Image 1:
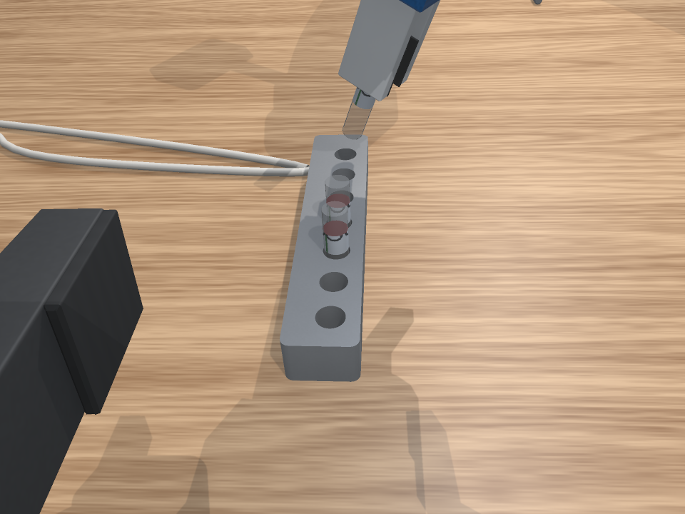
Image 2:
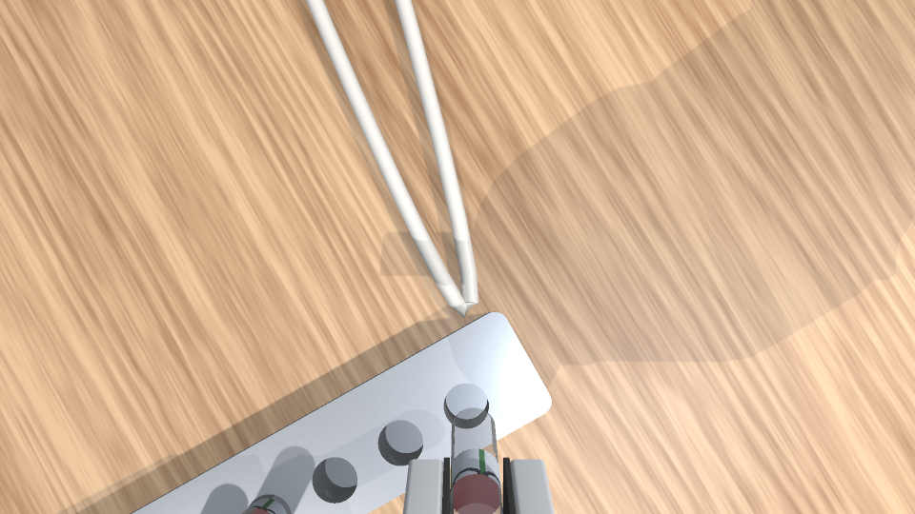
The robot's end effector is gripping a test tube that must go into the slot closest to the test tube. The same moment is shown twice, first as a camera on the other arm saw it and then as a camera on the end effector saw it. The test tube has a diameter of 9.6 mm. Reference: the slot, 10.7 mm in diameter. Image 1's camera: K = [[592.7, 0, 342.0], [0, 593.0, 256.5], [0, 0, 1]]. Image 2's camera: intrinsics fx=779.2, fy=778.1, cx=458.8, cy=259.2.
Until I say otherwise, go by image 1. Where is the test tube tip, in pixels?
(351, 133)
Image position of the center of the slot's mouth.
(345, 154)
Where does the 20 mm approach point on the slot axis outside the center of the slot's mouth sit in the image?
(344, 116)
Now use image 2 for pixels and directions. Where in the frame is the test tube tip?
(473, 425)
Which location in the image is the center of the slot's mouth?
(466, 406)
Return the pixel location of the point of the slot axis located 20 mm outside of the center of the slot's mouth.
(465, 417)
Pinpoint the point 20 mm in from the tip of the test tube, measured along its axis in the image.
(475, 474)
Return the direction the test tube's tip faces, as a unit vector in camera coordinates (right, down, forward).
[0.00, -0.28, 0.96]
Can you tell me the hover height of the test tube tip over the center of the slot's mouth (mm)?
11.3 mm
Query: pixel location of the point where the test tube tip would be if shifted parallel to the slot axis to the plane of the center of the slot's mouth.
(473, 418)
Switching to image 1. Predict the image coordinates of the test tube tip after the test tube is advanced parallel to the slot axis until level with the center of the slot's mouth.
(352, 154)
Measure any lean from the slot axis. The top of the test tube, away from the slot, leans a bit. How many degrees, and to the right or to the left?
17° to the right
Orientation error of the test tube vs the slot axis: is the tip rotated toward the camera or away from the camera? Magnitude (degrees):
Away, 11°
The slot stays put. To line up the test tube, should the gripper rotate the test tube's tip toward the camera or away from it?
Rotate the tip 11° toward the camera.
